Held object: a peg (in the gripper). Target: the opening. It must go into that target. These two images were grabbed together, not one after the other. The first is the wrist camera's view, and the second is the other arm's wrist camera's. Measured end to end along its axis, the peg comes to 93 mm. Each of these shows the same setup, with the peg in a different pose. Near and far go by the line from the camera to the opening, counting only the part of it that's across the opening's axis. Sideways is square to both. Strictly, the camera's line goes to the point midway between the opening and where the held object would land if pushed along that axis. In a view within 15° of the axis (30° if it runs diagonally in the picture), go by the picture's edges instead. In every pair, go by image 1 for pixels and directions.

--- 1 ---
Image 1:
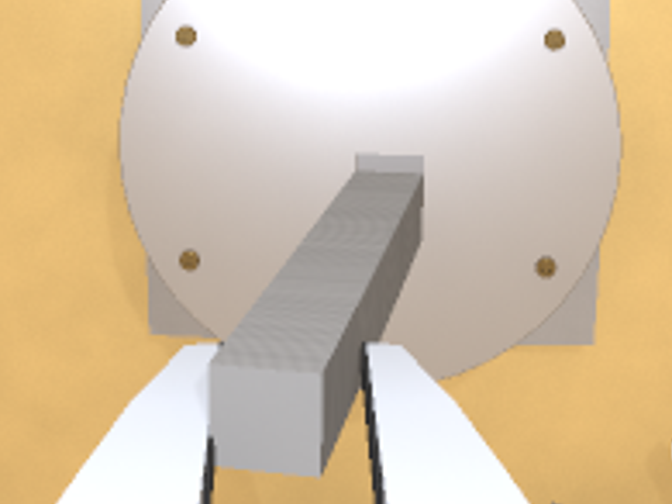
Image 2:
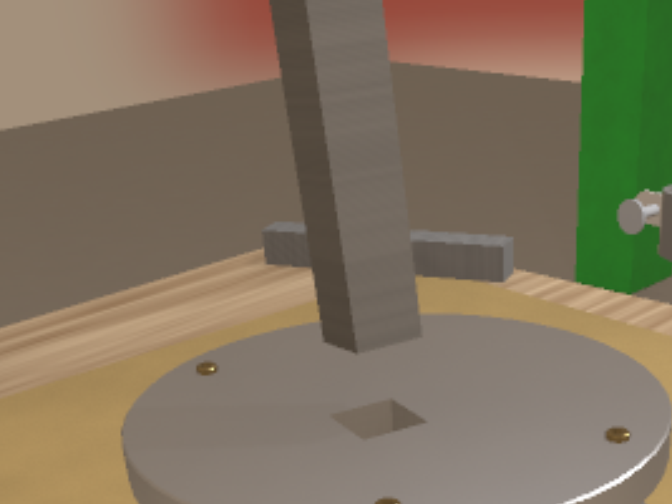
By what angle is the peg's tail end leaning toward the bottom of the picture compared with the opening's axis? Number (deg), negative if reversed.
1
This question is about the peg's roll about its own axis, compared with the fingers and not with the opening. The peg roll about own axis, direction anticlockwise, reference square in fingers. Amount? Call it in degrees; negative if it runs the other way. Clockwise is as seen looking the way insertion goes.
0
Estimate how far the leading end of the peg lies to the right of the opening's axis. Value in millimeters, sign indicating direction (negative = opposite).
0.0
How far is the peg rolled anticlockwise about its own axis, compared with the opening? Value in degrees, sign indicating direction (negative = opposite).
0
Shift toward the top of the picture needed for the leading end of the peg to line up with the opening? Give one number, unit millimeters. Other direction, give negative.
0.0
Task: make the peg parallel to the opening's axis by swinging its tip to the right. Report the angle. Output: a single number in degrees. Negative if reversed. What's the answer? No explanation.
-7
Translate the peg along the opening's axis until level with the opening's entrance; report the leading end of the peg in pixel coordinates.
[390, 187]
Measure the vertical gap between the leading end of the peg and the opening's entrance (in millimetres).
14.5 mm

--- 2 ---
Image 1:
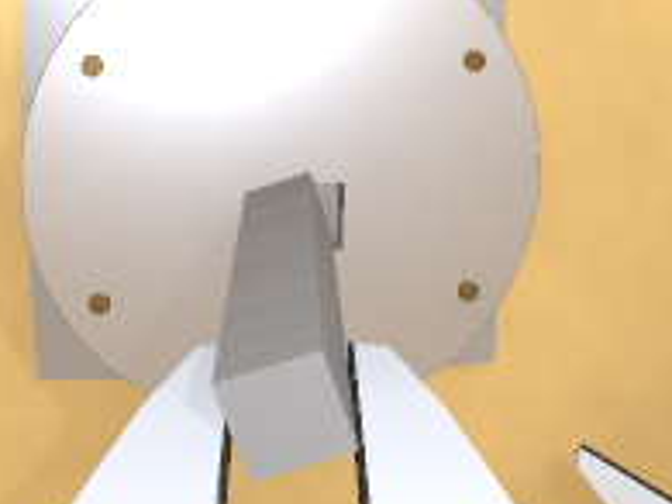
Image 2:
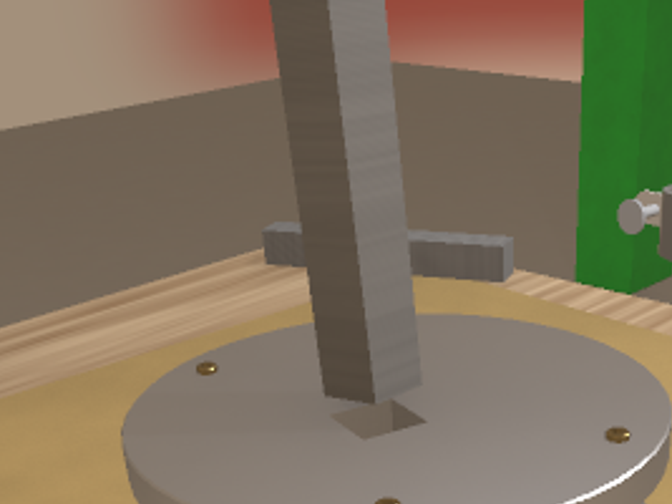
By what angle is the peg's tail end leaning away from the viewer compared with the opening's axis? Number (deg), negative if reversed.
-3
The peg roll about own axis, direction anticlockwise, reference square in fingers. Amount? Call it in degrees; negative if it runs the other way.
19
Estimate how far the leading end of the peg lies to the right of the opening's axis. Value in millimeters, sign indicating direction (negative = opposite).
-3.1
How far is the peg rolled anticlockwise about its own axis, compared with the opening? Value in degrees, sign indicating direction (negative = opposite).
19
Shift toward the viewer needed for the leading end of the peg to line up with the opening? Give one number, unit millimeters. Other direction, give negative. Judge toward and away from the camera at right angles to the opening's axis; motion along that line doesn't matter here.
-3.5
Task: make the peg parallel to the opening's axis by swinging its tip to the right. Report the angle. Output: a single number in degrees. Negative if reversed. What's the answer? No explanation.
-6
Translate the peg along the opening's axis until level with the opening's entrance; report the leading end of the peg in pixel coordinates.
[286, 209]
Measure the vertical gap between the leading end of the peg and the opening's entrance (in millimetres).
3.4 mm

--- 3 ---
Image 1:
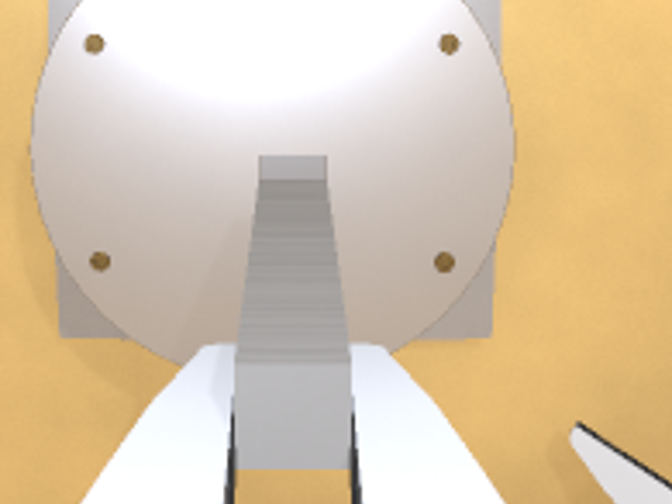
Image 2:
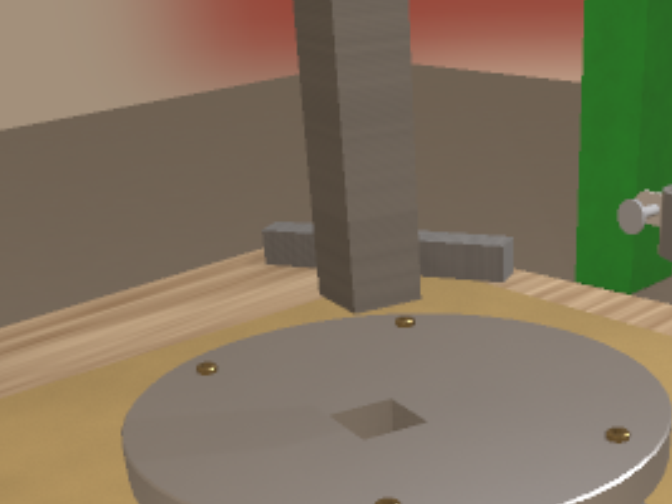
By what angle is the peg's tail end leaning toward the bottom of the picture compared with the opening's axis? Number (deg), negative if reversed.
0
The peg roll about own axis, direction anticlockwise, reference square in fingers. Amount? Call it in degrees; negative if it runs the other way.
0
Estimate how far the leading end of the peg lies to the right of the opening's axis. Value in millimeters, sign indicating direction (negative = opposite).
0.0
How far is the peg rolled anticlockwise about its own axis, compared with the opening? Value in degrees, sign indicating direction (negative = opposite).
0
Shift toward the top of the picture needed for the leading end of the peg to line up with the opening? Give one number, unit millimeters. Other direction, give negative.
0.0
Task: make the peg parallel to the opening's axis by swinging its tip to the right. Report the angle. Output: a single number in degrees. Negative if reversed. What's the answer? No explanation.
0
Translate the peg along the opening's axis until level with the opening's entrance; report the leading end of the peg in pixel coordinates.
[292, 187]
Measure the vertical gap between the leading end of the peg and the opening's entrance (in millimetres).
21.8 mm
